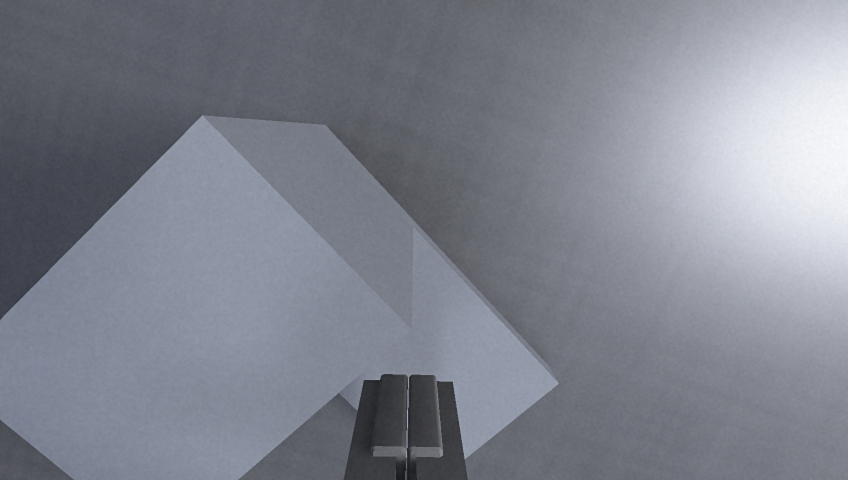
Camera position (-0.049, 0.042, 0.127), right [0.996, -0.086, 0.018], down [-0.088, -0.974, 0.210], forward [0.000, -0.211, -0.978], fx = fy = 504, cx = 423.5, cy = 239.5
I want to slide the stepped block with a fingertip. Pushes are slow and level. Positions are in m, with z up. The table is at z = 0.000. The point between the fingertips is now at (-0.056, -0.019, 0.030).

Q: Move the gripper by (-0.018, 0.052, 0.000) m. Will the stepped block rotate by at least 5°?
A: Yes.
